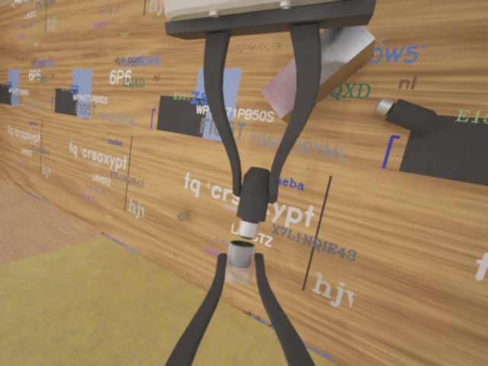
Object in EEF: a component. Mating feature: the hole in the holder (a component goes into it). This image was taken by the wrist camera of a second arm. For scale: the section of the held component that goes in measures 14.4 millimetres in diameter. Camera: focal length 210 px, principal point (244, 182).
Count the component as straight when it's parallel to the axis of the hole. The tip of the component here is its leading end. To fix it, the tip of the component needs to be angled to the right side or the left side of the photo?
It needs to be angled to the right side.

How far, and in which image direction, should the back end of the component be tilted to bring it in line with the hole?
3° to the left

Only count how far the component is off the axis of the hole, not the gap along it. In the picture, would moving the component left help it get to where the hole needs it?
Yes

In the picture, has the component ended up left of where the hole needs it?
No

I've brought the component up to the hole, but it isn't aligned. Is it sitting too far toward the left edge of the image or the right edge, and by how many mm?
The right edge, 2.4 mm
